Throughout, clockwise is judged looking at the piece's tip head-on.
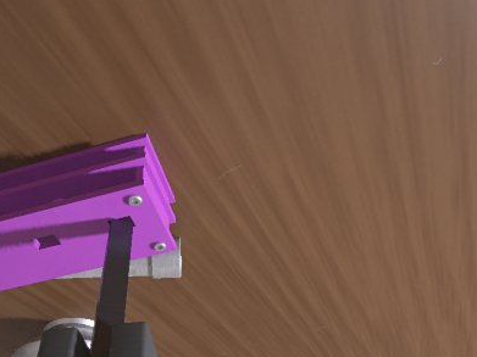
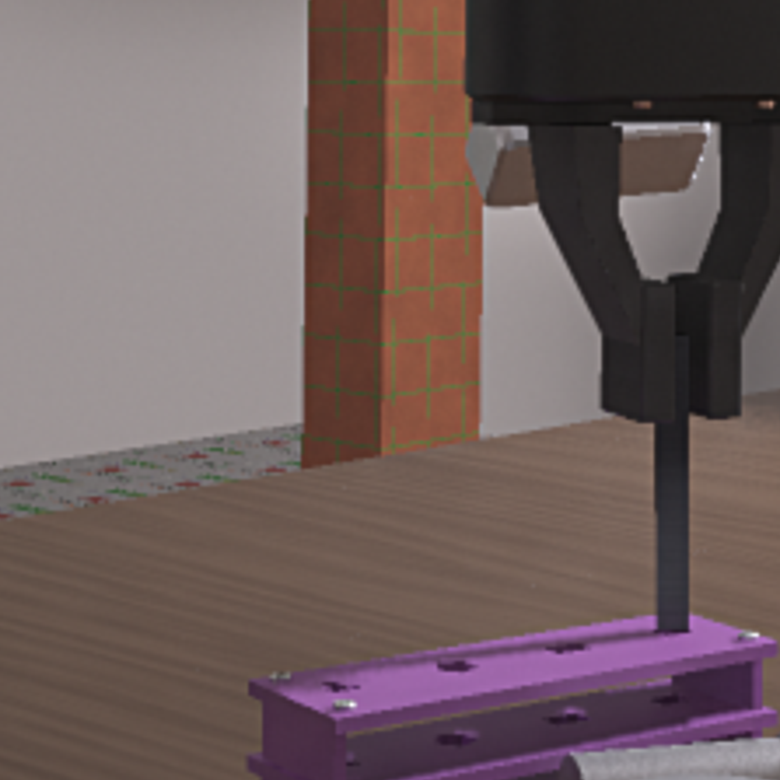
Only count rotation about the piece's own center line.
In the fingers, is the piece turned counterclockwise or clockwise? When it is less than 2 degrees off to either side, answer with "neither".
Counterclockwise

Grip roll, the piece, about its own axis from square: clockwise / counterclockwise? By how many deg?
25 degrees counterclockwise

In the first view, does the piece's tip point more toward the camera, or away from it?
Away
